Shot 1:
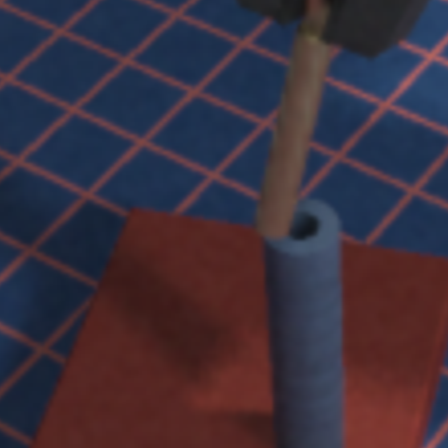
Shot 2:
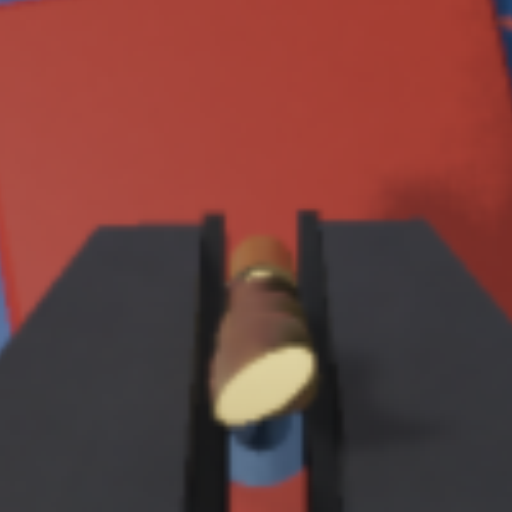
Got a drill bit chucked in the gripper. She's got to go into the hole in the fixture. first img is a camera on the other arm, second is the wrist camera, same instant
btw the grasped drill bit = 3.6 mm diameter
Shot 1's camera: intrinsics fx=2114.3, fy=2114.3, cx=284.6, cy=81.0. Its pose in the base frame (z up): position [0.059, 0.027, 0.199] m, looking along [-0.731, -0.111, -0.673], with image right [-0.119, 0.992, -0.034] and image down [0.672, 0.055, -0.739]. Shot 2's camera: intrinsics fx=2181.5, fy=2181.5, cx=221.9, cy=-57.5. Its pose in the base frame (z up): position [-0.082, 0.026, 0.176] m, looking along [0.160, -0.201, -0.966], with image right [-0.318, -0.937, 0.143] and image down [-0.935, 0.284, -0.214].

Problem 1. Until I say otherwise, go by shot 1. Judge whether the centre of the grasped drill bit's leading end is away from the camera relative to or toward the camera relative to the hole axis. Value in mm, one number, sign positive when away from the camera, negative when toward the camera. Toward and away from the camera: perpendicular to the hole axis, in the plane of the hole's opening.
-8.1
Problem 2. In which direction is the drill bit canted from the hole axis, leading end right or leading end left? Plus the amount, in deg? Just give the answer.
left, 12°
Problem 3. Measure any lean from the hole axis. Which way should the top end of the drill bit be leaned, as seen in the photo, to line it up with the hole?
Left
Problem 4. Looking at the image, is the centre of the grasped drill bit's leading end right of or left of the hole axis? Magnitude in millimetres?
left, 2.9 mm
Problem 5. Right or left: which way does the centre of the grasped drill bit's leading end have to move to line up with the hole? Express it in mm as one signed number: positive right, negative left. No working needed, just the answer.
2.9
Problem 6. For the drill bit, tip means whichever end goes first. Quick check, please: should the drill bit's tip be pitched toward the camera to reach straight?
No
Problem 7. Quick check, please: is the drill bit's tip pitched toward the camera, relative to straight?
Yes
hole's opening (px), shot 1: (300, 225)
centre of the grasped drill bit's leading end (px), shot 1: (271, 228)
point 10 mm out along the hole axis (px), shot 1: (297, 155)
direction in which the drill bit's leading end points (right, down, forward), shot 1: [-0.17, 0.77, 0.62]
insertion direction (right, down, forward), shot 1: [0.03, 0.74, 0.67]
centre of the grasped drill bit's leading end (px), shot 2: (262, 265)
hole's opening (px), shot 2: (260, 418)
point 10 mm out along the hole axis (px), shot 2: (288, 417)
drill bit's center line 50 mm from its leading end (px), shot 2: (264, 368)
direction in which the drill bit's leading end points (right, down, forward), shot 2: [0.02, 0.08, 1.00]
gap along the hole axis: 8.3 mm
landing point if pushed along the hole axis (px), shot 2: (240, 275)
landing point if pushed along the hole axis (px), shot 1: (274, 286)
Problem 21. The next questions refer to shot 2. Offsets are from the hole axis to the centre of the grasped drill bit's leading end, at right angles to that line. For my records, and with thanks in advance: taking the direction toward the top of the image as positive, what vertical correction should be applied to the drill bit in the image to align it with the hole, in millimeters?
-8.5 mm
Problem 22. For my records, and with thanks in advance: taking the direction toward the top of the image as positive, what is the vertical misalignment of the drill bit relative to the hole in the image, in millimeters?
+8.5 mm
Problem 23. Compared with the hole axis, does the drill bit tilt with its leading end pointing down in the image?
no
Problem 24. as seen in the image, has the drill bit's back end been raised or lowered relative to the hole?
it's been lowered.
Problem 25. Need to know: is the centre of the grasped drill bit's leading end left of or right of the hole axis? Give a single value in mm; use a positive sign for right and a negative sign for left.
-1.2
